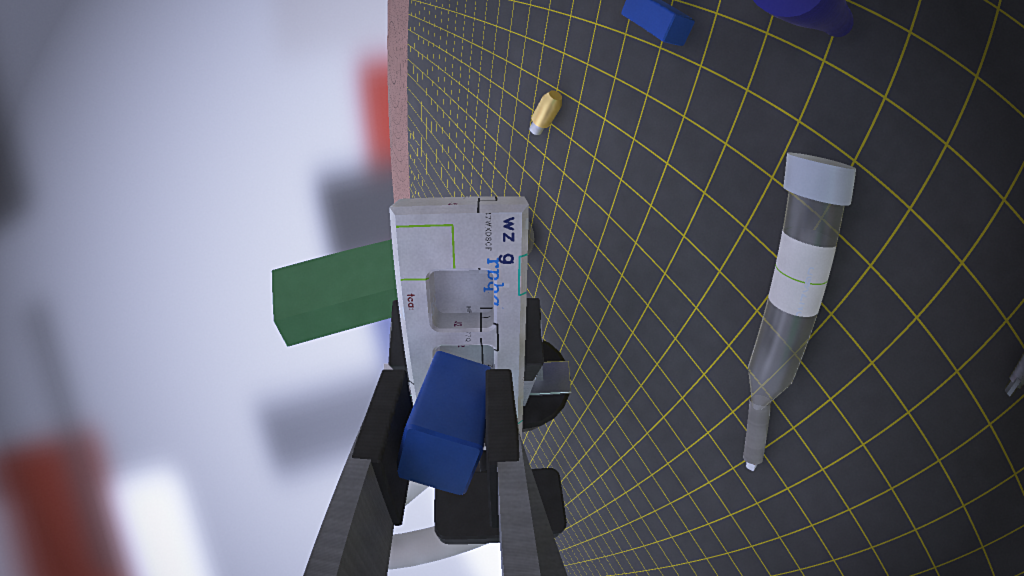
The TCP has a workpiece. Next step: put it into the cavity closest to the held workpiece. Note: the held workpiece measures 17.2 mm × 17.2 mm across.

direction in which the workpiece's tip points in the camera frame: [0.00, -0.29, 0.96]
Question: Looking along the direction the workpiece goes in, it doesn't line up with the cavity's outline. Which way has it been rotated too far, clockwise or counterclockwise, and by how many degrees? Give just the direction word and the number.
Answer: clockwise 18
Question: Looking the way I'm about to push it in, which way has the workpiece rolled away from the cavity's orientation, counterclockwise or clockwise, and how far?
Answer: Clockwise, 18°.
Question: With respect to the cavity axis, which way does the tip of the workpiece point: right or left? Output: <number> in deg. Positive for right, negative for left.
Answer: 5
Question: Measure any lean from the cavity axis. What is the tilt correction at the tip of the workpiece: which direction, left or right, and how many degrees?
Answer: Left, 5°
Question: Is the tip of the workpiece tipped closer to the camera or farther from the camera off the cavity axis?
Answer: farther
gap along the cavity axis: 12 mm
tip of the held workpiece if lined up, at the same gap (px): (464, 393)
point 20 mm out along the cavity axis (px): (463, 411)
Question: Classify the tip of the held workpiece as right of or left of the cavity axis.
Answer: left
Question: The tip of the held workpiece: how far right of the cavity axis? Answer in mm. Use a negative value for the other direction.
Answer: -2
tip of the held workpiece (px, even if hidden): (457, 381)
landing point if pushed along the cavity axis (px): (459, 359)
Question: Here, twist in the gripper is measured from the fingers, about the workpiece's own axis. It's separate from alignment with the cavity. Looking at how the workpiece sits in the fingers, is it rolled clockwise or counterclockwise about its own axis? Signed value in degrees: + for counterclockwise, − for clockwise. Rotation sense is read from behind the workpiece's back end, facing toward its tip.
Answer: -19
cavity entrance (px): (465, 371)
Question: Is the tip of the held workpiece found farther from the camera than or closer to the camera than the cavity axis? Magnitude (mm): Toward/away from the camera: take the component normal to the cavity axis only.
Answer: closer, 4 mm
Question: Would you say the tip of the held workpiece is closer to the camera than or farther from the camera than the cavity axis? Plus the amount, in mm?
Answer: closer, 4 mm
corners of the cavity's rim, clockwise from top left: (434, 347), (494, 346), (495, 393), (439, 394)
